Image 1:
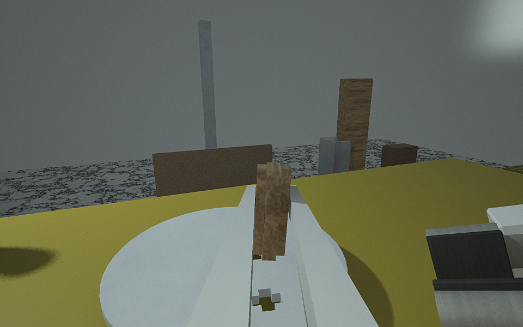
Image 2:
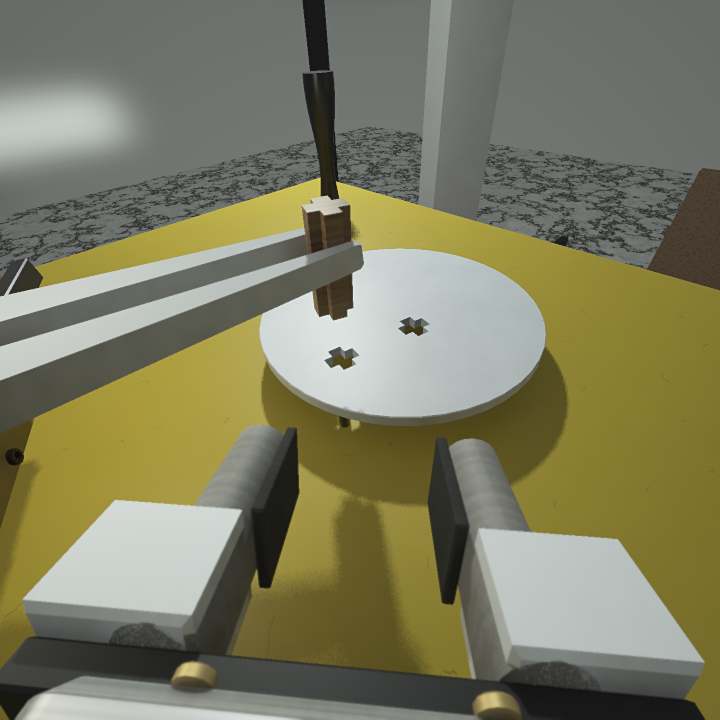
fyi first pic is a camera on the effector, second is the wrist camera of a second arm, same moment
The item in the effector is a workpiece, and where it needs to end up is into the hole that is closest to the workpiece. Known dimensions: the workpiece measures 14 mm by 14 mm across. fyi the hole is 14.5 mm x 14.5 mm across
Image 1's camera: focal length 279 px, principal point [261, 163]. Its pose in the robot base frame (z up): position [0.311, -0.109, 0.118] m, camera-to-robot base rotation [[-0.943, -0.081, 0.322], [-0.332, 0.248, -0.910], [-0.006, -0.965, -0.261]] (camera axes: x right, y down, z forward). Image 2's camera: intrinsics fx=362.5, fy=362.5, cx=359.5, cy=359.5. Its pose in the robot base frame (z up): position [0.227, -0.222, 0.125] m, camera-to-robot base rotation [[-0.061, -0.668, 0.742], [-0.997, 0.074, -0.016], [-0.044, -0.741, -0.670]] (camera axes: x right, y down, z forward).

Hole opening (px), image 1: [266, 299]
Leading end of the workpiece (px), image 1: [268, 251]
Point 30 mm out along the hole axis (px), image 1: [266, 243]
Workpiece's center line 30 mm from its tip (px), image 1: [272, 188]
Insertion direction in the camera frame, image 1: [0.01, 0.97, 0.26]
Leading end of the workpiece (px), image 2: [333, 308]
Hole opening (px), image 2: [341, 357]
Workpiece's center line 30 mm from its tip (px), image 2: [328, 235]
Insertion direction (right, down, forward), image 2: [0.04, 0.74, 0.67]
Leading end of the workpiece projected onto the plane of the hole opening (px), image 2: [339, 359]
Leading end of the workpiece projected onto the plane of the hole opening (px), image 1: [268, 301]
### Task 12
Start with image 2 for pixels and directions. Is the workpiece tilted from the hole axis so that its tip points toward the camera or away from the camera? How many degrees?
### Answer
Away, 3 deg
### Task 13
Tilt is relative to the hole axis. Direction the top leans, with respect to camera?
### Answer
Toward the camera.
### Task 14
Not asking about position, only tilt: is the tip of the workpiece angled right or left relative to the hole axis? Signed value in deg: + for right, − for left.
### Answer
-2
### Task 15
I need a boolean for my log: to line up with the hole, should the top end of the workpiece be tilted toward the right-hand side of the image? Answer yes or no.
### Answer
no
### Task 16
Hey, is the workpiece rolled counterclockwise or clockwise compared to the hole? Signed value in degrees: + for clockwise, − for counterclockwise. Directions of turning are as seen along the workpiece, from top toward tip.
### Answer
9
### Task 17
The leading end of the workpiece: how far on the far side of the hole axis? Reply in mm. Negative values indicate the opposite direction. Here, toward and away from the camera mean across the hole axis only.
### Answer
-1.2
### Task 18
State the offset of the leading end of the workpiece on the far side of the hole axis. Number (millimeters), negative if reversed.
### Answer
-1.2
